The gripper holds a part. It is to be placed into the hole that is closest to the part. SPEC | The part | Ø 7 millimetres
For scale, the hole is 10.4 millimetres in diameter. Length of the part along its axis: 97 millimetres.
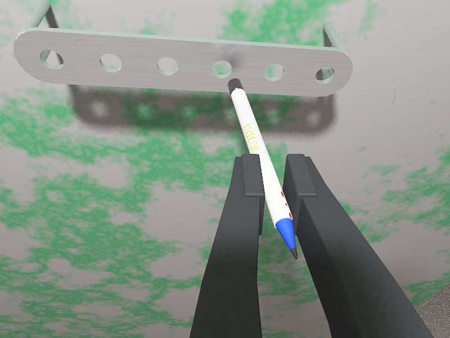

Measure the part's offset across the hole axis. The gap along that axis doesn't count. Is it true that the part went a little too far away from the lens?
Yes

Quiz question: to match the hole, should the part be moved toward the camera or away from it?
Toward it

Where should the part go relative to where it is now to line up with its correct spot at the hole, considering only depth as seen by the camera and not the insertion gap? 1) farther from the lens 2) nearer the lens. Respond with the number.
2

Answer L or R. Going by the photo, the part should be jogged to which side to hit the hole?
L

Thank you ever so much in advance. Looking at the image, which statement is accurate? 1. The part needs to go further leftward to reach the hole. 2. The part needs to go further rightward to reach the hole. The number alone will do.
1

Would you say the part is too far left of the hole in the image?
No

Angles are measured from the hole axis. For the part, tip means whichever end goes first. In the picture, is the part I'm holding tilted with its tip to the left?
Yes

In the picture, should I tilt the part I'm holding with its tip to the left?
No
